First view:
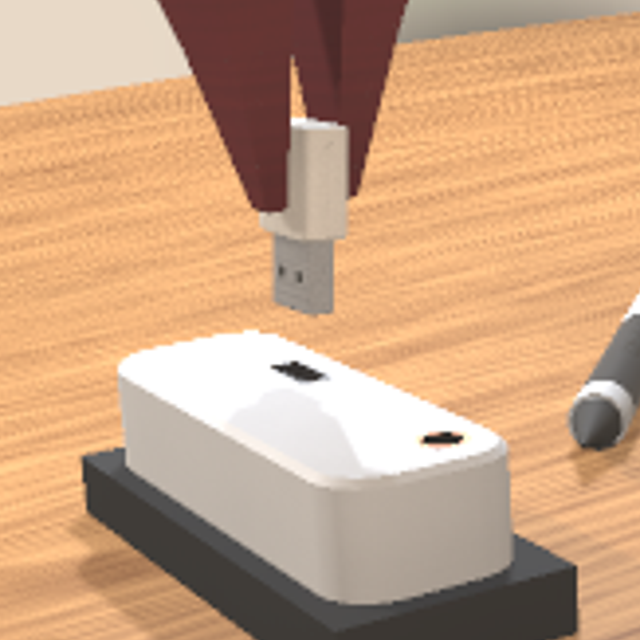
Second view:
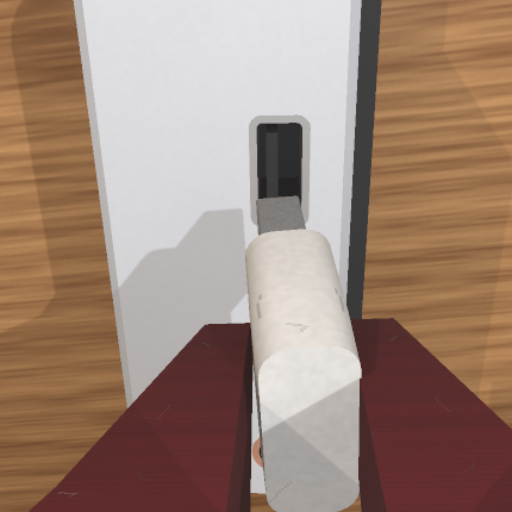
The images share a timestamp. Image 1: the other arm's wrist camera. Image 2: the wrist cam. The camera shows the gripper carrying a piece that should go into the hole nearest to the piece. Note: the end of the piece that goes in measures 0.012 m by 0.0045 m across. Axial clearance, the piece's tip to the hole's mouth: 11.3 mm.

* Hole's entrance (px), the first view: [299, 372]
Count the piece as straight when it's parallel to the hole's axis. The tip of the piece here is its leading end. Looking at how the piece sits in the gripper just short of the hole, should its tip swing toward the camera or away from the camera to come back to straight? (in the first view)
Its tip should swing 2° away from the camera.
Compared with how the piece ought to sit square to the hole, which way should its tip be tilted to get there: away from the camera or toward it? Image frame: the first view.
Away from the camera
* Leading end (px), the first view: [303, 308]
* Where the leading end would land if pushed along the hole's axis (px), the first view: [308, 376]
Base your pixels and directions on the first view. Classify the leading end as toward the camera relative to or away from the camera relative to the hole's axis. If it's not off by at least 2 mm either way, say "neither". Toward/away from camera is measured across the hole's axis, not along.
Toward
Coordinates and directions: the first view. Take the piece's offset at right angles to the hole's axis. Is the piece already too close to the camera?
Yes
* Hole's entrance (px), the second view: [279, 173]
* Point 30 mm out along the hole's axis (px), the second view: [279, 324]
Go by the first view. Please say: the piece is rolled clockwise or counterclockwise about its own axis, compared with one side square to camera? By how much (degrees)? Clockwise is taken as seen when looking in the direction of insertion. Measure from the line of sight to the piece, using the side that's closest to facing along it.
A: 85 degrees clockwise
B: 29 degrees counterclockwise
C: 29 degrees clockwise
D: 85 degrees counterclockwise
B
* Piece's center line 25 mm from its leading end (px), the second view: [305, 398]
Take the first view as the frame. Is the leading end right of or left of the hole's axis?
Right
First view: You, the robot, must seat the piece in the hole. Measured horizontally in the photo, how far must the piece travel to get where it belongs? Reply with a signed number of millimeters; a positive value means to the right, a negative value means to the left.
-1.4 mm
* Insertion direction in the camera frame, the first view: [0.08, 0.95, 0.32]
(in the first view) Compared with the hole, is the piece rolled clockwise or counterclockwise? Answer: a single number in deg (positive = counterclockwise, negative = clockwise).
2
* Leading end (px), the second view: [279, 245]
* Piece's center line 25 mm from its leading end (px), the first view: [302, 151]
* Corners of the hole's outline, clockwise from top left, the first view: [267, 367], [296, 361], [332, 377], [302, 384]
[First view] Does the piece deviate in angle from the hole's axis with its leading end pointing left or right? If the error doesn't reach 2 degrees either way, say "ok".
Left
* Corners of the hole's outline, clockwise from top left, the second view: [256, 122], [302, 122], [301, 220], [258, 221]
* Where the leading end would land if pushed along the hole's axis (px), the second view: [279, 197]
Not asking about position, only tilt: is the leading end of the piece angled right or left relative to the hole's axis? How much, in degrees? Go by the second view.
Left, 5 degrees
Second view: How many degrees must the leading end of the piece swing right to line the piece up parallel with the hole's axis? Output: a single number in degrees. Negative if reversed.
5
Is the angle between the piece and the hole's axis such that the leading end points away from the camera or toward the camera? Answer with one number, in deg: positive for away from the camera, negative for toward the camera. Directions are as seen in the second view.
0
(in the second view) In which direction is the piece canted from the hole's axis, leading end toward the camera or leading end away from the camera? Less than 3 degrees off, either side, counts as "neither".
neither
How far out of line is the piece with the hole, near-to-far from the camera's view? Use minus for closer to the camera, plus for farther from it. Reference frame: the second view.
+3.2 mm
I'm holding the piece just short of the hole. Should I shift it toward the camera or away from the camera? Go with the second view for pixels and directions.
I should shift it toward the camera.
